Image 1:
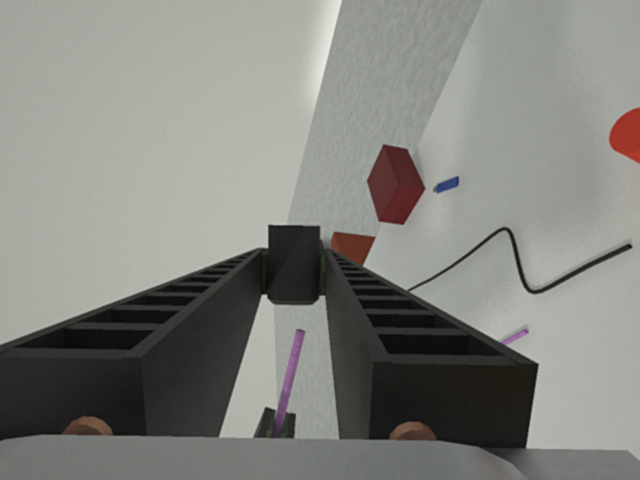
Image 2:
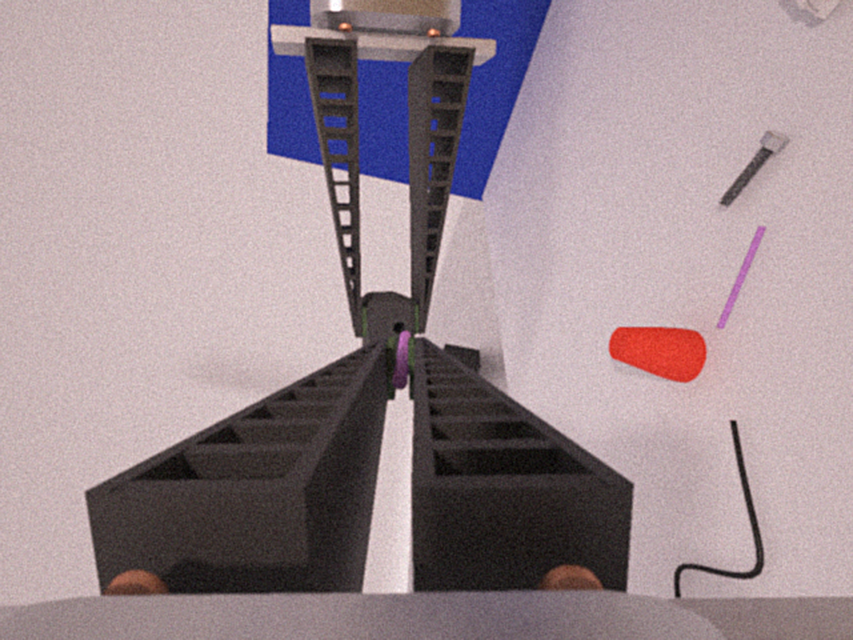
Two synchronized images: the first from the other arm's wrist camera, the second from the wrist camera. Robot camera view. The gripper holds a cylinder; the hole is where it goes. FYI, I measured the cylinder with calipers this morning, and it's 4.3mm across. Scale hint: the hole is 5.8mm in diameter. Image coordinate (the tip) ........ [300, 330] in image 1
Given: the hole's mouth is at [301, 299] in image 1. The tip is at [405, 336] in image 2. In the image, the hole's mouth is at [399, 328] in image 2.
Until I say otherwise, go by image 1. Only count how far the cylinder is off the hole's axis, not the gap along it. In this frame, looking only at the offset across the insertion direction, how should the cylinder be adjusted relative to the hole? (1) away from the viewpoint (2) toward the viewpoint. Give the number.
2
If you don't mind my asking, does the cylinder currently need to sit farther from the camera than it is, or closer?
closer
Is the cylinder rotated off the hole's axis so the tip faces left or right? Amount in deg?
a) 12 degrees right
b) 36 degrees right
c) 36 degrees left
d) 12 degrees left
a
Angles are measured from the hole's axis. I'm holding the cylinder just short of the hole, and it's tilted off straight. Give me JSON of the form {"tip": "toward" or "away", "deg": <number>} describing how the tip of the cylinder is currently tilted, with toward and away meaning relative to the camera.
{"tip": "toward", "deg": 2}
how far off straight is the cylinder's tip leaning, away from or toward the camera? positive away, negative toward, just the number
-2°
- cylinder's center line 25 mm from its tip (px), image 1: [288, 383]
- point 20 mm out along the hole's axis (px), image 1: [300, 343]
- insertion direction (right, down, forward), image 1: [0.02, -1.00, -0.04]
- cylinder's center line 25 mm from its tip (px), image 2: [404, 349]
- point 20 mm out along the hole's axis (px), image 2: [407, 335]
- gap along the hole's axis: 1.4 cm
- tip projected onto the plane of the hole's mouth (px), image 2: [399, 331]
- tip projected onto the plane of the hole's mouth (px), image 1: [301, 298]
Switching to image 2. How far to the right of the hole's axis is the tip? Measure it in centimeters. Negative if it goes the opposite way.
0.0
